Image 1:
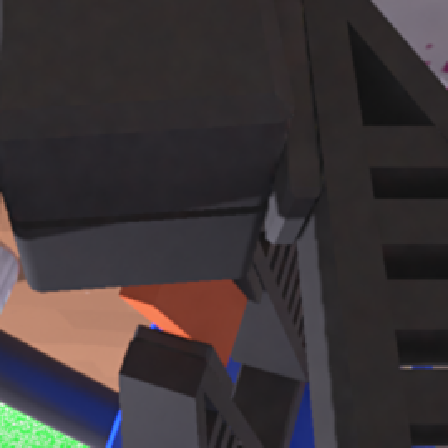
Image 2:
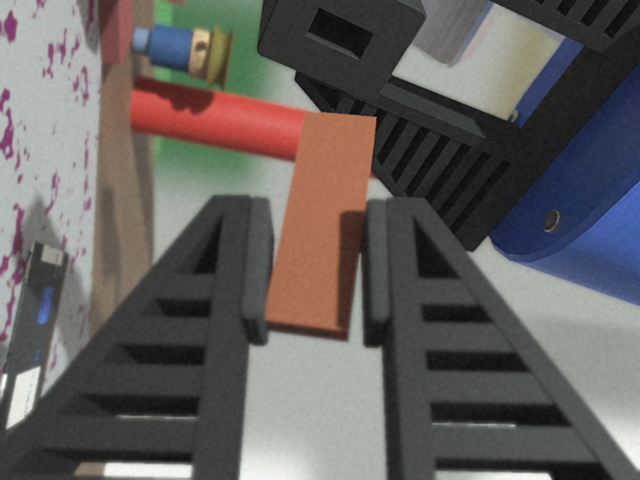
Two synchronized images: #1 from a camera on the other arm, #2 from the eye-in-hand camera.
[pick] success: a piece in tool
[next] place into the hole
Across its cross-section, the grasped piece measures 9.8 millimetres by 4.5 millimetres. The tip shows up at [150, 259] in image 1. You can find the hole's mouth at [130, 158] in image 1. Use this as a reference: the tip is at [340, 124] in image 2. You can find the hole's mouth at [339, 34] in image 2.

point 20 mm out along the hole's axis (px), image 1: [131, 245]
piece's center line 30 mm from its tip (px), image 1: [221, 327]
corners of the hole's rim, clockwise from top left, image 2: [318, 8], [373, 34], [359, 59], [306, 35]
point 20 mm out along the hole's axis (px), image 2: [346, 95]
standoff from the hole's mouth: 24.5 mm
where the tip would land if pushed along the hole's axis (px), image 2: [333, 45]
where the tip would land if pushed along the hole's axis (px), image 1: [153, 156]

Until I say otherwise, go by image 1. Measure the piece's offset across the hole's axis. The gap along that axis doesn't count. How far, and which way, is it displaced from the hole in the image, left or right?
2.2 mm right

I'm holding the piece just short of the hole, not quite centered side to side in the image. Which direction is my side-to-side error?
Rightward.

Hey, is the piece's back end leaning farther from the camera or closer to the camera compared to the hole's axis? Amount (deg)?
farther, 3°

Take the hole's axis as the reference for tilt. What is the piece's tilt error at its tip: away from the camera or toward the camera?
The tip is off by 3° toward the camera.

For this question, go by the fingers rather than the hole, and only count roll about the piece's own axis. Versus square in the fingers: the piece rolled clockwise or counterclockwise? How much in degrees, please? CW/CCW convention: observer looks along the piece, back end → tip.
counterclockwise, 3°

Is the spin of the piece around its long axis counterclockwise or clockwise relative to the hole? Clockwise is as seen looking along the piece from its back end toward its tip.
counterclockwise

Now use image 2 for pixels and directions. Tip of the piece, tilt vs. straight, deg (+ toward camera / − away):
17°

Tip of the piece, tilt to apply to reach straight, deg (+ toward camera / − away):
-17°

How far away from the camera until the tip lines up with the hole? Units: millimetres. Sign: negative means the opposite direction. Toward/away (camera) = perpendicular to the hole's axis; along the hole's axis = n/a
-1.8
